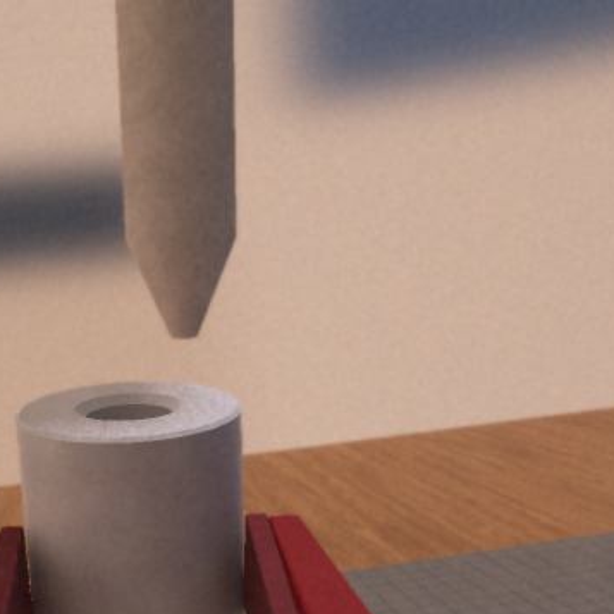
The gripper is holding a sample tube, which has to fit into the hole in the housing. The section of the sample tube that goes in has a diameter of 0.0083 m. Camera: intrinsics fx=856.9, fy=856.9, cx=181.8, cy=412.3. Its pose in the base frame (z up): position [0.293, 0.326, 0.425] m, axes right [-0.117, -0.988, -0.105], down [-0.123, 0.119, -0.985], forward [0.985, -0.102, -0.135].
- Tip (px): [184, 336]
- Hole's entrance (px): [128, 406]
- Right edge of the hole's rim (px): [173, 404]
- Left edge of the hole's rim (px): [84, 408]
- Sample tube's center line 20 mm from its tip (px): [176, 60]
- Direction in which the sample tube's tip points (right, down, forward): [0.03, 0.97, 0.25]
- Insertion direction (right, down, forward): [0.04, 0.97, 0.26]
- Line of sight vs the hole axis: 76 degrees
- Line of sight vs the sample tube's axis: 80 degrees
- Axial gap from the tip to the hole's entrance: 10.1 mm
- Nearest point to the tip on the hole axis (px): [123, 306]
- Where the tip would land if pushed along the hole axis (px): [188, 460]
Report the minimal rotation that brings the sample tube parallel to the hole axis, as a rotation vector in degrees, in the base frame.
[0, 0, 0]
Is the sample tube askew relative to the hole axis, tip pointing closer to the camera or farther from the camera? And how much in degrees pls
0 degrees
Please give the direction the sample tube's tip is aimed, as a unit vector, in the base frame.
[0.13, 0.06, -0.99]
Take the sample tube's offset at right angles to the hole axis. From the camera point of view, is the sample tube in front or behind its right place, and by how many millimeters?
In front, 18.4 mm
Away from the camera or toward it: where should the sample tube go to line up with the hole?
Away from it
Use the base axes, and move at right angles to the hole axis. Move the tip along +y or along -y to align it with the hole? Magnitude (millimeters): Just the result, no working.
+y, 3.5 mm
